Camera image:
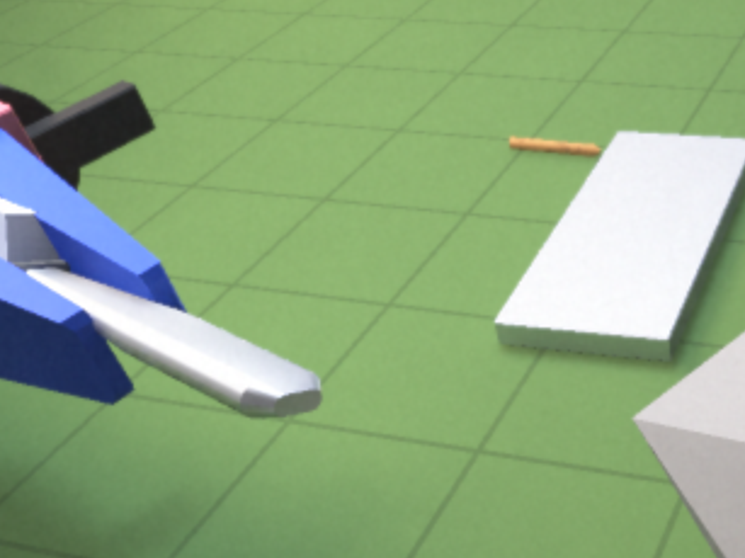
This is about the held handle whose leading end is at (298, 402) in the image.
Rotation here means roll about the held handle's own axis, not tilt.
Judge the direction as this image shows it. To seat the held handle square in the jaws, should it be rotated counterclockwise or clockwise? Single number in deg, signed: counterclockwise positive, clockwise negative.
28

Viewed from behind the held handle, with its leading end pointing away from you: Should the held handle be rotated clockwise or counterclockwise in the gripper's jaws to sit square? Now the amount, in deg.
28 degrees clockwise
